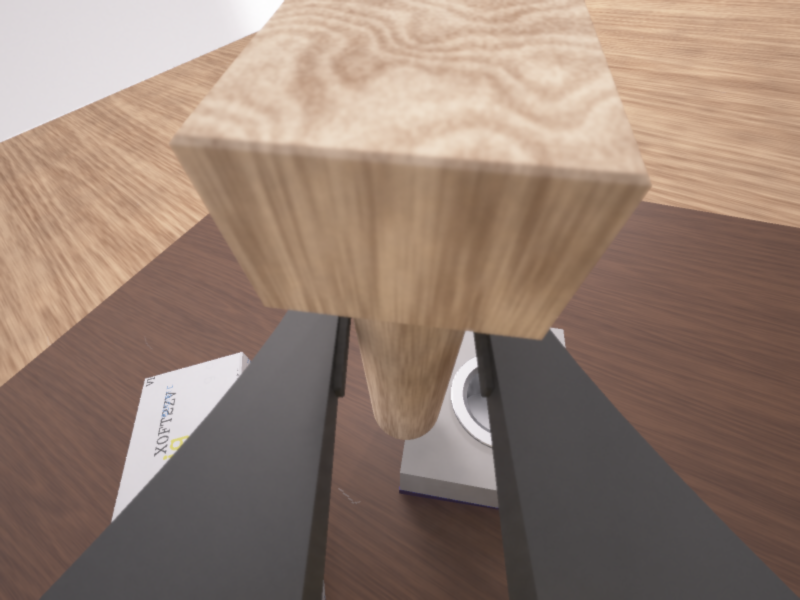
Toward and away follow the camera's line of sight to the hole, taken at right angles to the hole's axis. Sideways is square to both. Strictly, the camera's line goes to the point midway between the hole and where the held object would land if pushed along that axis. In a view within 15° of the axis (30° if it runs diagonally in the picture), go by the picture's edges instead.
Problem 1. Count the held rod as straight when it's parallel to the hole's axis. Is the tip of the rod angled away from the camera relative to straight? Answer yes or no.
yes
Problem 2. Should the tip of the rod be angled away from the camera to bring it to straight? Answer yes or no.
no
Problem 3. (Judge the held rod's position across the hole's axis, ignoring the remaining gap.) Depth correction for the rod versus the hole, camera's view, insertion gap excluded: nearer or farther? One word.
farther
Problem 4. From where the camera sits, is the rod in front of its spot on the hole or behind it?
in front
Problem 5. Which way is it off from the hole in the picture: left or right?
Left
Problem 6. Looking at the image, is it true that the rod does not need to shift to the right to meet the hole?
No
